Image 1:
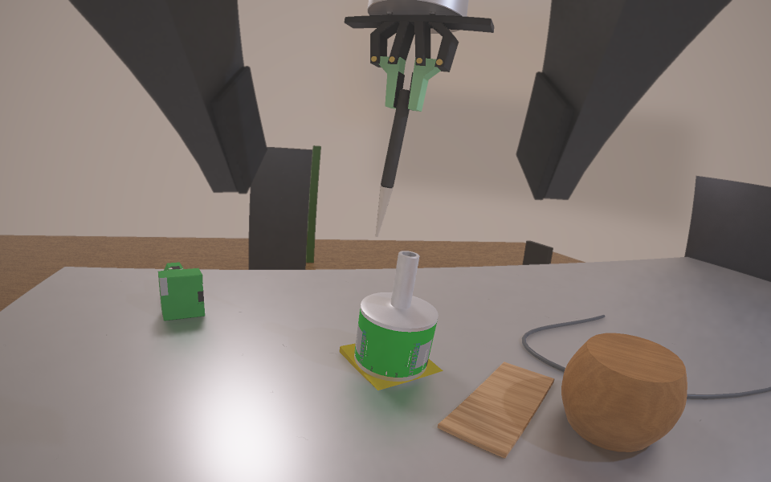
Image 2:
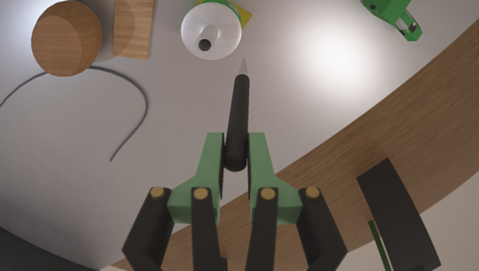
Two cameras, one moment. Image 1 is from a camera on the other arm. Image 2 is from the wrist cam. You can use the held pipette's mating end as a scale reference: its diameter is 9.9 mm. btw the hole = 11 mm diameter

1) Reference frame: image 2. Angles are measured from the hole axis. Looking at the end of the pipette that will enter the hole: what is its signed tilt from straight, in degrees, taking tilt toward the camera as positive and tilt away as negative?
2°
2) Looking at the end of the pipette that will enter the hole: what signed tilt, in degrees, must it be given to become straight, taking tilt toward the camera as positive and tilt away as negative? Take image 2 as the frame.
-2°
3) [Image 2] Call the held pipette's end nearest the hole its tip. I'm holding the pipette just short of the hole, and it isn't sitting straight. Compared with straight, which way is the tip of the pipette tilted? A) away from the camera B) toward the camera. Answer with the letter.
B
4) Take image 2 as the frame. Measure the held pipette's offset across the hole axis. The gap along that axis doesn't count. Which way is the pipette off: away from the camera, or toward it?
away
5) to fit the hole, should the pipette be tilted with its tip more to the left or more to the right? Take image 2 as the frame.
left
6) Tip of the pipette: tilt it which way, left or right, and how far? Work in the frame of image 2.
3° to the left
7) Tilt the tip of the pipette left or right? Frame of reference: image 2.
Left
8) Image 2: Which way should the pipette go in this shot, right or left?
It should go left.
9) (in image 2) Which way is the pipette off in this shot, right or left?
It's off to the right.
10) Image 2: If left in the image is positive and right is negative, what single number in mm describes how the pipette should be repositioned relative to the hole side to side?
+33.8 mm
